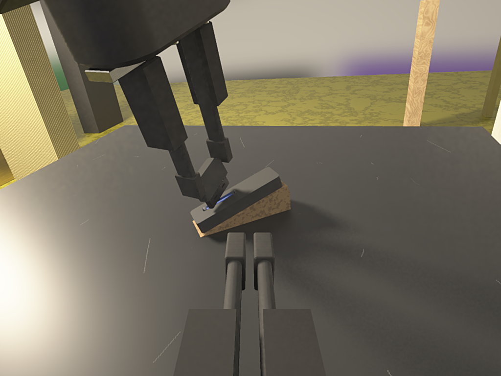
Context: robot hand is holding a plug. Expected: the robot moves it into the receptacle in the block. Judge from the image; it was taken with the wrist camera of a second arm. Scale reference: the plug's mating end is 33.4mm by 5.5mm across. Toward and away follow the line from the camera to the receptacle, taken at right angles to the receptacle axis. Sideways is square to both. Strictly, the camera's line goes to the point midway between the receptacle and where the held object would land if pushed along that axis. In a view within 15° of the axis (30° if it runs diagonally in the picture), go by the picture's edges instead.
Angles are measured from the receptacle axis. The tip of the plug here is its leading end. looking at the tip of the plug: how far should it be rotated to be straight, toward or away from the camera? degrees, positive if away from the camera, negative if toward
-4°

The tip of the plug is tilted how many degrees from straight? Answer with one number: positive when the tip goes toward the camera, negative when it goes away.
-4°

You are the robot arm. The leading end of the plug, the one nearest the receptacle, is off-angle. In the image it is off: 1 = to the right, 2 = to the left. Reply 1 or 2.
1

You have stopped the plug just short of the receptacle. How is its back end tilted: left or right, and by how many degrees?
Left, 3°

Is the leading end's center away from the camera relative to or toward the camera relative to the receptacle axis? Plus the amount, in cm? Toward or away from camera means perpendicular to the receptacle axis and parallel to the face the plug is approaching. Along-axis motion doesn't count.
Away, 0.1 cm

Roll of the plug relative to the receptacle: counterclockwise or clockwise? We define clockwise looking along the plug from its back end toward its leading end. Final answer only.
Counterclockwise

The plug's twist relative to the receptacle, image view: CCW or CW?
CCW

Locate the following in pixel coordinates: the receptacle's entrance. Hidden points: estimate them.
(219, 200)

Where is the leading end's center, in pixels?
(219, 195)

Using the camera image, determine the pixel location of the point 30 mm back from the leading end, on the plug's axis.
(204, 170)

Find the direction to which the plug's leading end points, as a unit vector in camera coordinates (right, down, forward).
[0.37, 0.71, 0.60]

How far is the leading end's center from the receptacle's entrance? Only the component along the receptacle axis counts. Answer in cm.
0.4 cm

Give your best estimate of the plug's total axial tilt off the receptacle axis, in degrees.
5°
